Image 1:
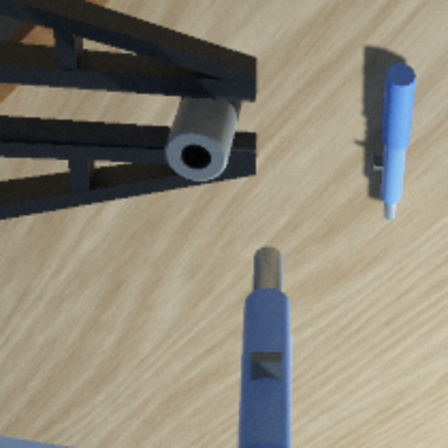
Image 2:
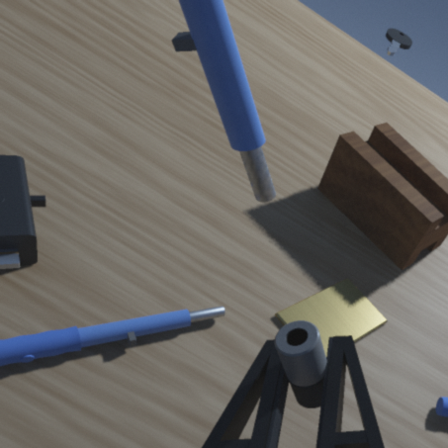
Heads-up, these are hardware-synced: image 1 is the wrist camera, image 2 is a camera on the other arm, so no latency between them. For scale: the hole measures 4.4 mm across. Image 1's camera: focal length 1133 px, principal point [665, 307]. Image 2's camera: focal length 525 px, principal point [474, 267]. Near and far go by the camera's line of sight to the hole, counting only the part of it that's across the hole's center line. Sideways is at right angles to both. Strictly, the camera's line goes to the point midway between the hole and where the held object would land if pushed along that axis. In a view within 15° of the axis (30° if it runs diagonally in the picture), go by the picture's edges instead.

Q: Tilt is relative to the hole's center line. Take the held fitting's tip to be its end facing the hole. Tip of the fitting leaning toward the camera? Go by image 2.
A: Yes
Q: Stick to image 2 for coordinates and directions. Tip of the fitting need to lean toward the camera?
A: No
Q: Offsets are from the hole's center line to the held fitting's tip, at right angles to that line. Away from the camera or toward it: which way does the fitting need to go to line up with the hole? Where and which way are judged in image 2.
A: toward
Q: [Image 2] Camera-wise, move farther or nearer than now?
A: Nearer
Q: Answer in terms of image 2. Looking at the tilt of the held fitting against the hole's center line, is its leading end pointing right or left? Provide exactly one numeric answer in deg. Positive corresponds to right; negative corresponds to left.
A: 1
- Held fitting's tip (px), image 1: [268, 256]
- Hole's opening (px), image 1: [195, 157]
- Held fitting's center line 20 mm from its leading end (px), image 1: [266, 344]
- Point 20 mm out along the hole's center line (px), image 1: [173, 231]
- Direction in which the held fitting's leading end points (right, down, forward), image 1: [-0.26, -0.60, 0.76]
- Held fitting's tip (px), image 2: [266, 196]
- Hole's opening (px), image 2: [296, 336]
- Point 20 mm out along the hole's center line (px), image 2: [276, 274]
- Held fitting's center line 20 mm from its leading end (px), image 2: [233, 97]
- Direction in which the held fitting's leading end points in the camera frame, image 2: [0.01, 0.74, 0.67]
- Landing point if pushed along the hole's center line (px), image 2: [293, 288]
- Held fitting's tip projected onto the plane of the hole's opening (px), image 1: [286, 154]
